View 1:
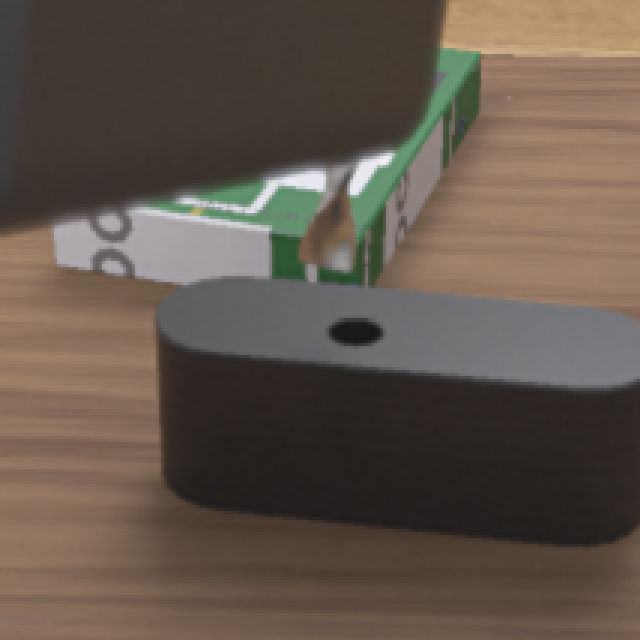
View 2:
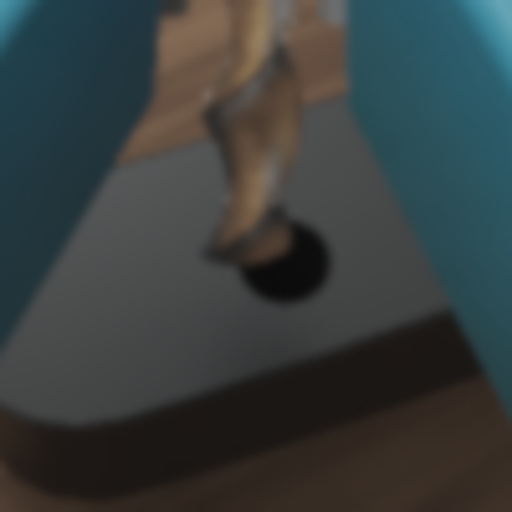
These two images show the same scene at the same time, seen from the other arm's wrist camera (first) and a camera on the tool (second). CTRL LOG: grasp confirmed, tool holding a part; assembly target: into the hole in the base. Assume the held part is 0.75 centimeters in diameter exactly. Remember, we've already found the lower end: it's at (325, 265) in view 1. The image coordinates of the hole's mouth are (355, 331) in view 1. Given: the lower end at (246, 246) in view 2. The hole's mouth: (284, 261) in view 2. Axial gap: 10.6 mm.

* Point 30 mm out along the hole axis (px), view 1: (357, 129)
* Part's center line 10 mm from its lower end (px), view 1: (336, 192)
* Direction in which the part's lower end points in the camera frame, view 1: [-0.15, 0.93, 0.34]
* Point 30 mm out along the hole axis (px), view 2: (295, 125)
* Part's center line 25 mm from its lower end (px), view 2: (252, 49)
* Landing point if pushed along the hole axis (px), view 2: (245, 288)
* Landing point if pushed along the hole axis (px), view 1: (325, 333)
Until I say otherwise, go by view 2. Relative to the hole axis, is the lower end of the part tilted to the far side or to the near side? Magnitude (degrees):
Near side, 15.1°
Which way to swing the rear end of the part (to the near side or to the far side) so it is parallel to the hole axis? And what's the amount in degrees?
Near side, 15.1°
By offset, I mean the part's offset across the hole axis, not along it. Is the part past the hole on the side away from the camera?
No
